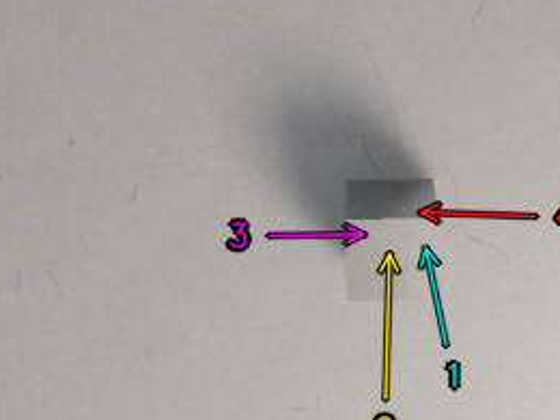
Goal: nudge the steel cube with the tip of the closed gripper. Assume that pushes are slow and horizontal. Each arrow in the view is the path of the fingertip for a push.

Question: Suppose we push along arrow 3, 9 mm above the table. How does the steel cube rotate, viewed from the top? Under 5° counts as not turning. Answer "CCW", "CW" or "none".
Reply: none
